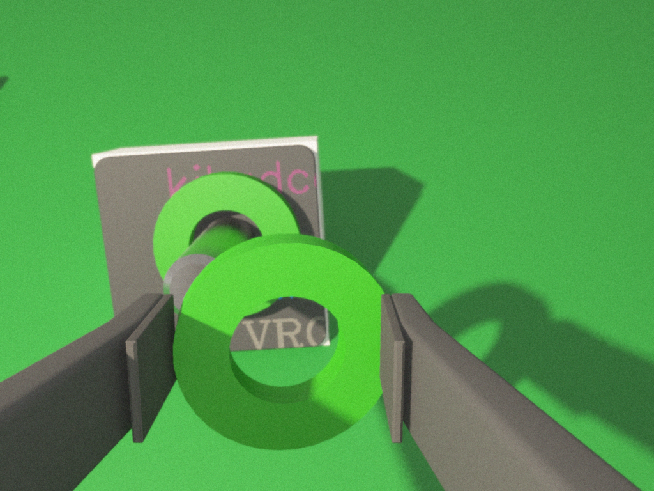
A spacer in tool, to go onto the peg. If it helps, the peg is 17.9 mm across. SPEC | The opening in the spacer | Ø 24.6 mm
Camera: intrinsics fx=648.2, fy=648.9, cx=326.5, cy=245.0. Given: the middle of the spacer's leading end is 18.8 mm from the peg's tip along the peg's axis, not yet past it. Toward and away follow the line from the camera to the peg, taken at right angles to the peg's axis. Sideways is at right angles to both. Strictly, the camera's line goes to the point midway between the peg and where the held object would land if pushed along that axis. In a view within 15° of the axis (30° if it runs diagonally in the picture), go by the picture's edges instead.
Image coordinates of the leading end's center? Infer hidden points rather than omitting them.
(284, 336)
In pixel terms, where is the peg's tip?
(197, 290)
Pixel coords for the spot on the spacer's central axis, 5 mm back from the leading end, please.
(286, 345)
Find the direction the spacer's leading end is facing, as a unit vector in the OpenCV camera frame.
[-0.16, -0.27, 0.95]
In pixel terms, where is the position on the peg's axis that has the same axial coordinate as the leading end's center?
(180, 315)
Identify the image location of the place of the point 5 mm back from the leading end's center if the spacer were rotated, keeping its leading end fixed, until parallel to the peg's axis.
(283, 344)
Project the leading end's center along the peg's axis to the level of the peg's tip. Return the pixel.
(289, 309)
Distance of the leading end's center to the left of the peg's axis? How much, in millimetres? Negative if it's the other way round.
-23
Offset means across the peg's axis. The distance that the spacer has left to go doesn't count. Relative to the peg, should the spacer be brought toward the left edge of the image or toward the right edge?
It should be brought toward the left edge.
